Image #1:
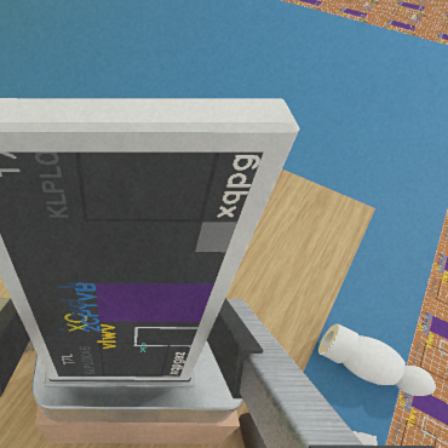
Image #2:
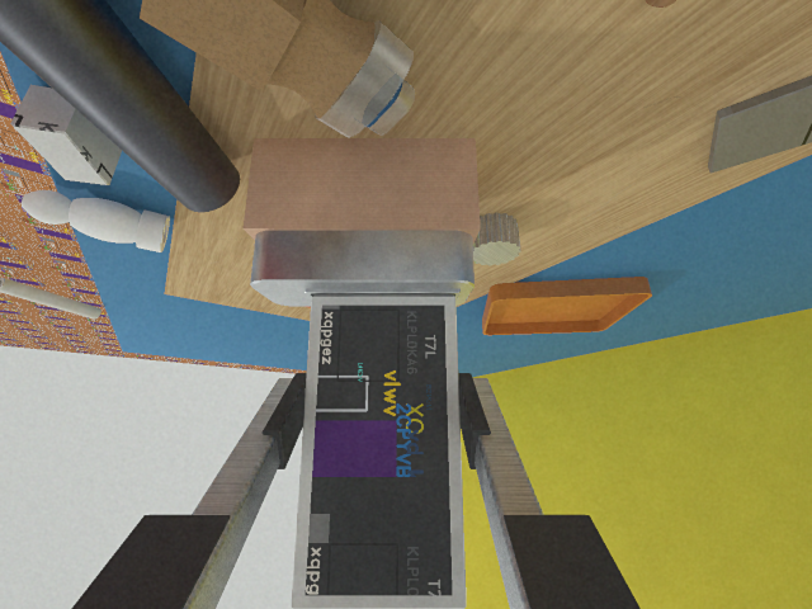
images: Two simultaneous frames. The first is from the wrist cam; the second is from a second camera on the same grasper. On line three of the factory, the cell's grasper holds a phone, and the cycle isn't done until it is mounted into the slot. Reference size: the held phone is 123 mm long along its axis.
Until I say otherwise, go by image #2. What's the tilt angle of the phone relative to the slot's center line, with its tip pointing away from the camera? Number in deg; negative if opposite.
0

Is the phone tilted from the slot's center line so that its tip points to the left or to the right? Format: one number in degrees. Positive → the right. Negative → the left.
0
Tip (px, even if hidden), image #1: (119, 369)
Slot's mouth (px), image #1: (119, 370)
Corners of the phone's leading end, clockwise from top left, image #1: (53, 360), (185, 361), (187, 378), (51, 377)
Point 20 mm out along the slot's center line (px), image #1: (119, 352)
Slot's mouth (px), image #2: (383, 297)
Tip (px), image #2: (384, 297)
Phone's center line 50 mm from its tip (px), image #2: (382, 408)
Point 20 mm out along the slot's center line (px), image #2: (382, 339)
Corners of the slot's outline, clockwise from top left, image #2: (309, 293), (456, 293), (453, 300), (315, 300)
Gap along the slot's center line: 0.2 mm
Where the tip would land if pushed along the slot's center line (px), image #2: (384, 297)
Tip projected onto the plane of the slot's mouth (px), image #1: (119, 369)
